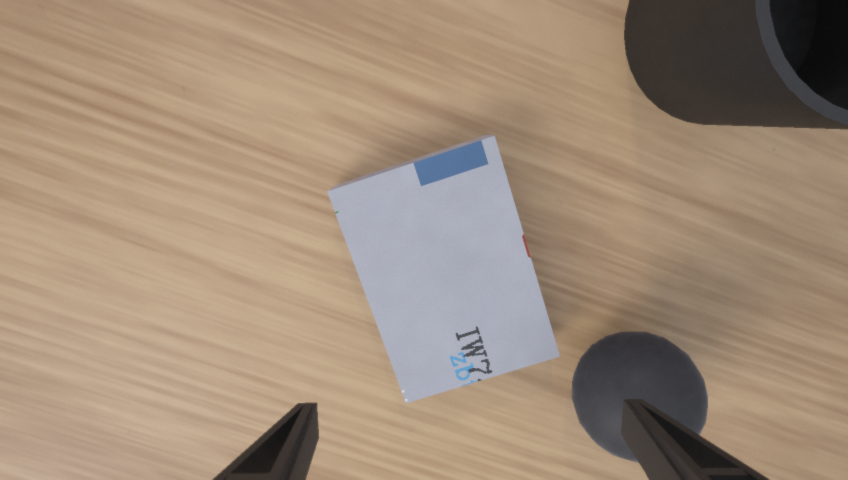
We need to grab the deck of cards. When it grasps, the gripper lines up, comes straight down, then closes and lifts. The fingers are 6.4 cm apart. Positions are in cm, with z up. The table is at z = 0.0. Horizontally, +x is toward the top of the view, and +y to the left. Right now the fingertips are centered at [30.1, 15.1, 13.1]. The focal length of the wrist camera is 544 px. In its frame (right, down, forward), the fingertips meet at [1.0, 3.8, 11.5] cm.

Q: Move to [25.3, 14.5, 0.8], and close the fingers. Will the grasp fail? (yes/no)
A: yes

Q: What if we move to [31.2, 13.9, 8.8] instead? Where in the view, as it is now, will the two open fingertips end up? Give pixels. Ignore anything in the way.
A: [386, 299] and [611, 297]

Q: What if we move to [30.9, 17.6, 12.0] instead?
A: [213, 358] and [495, 355]
